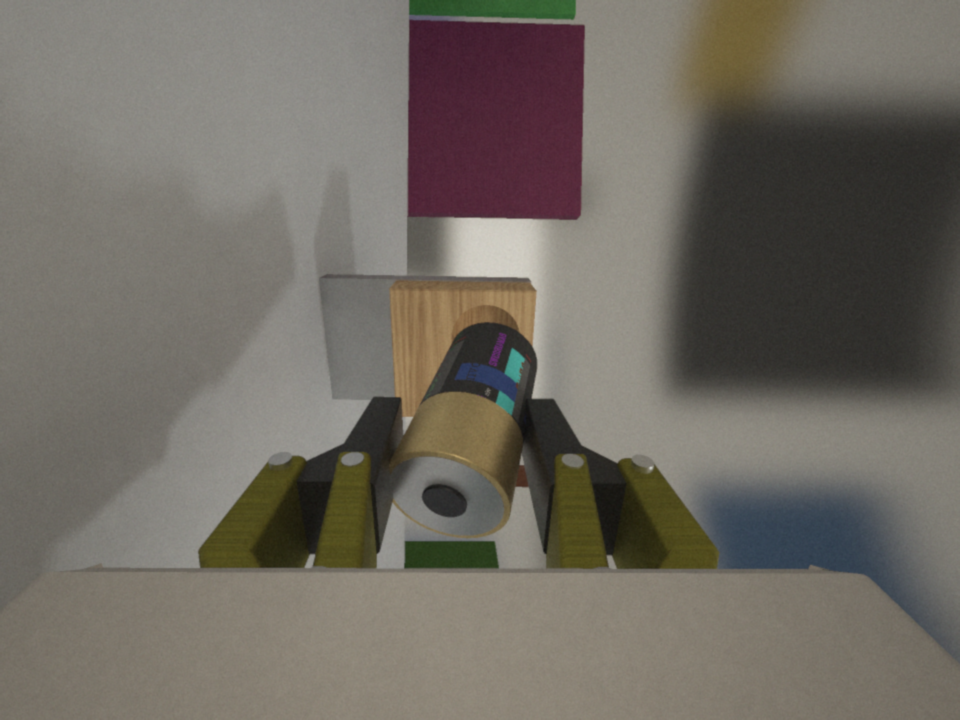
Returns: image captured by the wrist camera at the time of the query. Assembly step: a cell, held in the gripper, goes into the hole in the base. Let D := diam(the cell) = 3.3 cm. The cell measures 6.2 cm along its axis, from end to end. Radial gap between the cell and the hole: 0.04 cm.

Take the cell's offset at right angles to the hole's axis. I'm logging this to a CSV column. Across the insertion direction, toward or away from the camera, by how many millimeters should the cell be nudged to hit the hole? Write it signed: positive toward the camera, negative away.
-8

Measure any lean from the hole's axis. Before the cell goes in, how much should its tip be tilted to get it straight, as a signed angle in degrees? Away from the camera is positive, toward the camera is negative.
+11.5°

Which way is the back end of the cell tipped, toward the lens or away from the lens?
Away from the lens

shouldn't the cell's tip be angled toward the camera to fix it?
no

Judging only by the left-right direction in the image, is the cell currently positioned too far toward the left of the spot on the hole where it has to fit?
No

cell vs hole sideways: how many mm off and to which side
2 mm, right

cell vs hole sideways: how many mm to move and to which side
2 mm, left

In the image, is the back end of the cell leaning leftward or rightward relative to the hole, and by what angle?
Leftward, 16.3°
